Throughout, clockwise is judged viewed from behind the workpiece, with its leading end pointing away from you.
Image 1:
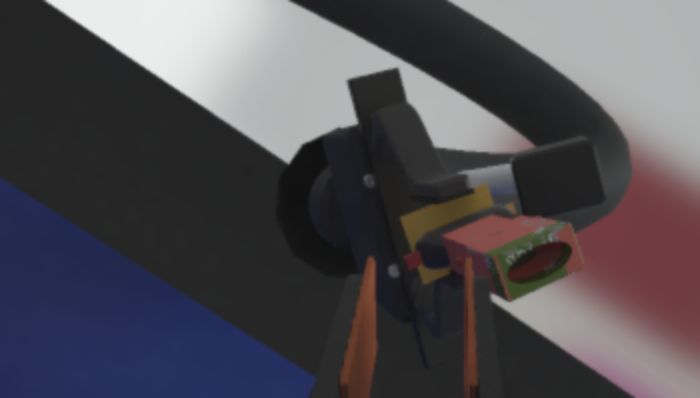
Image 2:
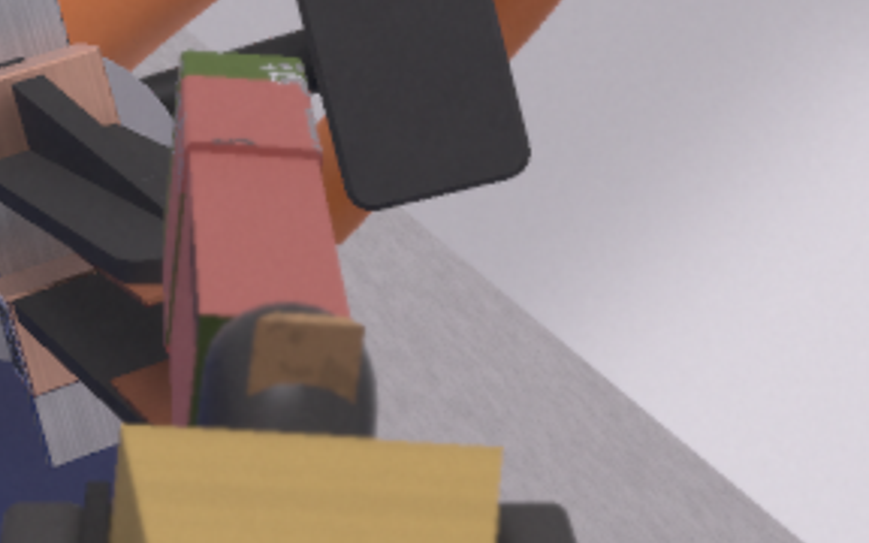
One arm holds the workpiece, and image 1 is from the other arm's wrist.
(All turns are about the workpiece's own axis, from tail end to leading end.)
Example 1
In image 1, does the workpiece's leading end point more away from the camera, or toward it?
toward

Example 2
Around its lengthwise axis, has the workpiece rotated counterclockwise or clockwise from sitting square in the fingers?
clockwise

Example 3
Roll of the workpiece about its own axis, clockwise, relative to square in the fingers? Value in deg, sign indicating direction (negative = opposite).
5
